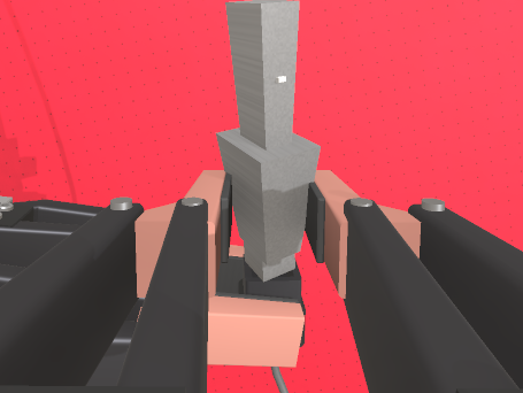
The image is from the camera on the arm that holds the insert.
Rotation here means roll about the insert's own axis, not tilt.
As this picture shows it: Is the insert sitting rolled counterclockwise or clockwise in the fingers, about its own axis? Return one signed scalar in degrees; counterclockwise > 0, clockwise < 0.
+29.2

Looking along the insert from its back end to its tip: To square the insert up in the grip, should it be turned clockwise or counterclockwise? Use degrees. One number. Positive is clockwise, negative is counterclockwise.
+29.2

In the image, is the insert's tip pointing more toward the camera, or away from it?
away
